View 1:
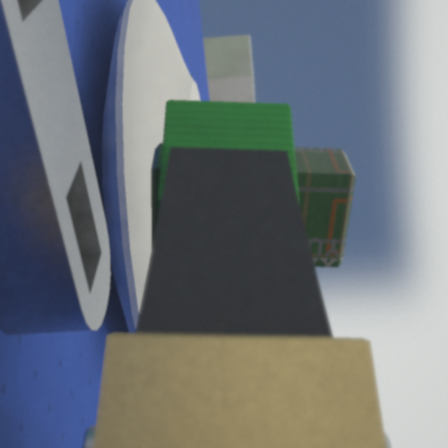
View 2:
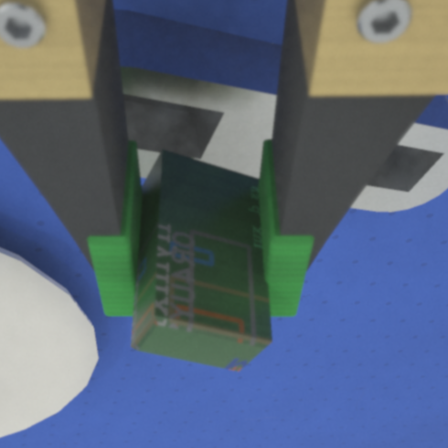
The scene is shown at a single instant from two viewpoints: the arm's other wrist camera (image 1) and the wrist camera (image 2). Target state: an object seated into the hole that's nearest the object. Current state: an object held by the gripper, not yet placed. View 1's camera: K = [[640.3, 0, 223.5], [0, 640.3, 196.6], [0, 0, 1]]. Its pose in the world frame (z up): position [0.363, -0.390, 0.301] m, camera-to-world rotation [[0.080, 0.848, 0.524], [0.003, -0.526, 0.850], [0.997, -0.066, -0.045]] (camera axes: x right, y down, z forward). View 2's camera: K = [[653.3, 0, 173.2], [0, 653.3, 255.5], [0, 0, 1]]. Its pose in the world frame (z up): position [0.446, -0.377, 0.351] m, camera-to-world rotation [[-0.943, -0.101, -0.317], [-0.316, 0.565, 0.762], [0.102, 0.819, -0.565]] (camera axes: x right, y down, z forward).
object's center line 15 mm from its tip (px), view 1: [254, 205]
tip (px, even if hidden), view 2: [200, 179]
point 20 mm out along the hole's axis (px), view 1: [215, 219]
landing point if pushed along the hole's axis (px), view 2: [191, 125]

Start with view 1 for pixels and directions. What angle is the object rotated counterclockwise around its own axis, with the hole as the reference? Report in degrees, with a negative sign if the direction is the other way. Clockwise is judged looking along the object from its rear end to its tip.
-4

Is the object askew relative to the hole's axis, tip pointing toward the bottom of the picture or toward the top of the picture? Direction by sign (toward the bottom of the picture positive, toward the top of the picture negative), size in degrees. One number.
-5

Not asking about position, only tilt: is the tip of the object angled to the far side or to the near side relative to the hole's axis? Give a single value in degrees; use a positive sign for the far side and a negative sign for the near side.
-5

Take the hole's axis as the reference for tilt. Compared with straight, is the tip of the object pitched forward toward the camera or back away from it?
The tip is pitched forward toward the camera.
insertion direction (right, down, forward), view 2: [-0.10, -0.82, 0.57]
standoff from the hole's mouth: 11 mm
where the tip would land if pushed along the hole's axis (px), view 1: [77, 207]
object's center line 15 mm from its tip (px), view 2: [200, 261]

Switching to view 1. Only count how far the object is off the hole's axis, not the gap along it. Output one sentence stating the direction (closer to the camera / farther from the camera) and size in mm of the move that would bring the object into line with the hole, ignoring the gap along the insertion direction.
Move it 4 mm farther from the camera.

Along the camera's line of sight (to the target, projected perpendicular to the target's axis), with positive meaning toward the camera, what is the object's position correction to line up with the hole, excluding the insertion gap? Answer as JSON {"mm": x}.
{"mm": -4}
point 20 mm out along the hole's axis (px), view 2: [173, 228]

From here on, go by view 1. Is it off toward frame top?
Yes

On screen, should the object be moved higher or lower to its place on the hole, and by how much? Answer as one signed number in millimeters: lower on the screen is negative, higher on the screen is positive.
-3 mm

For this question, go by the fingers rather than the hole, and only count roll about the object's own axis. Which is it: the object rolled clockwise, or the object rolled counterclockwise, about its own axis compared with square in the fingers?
clockwise
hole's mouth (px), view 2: [160, 127]
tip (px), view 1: [153, 202]
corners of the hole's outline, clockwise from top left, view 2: [114, 92], [224, 112], [200, 159], [98, 142]
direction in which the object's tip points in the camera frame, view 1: [-1.00, -0.03, -0.04]
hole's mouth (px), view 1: [85, 227]
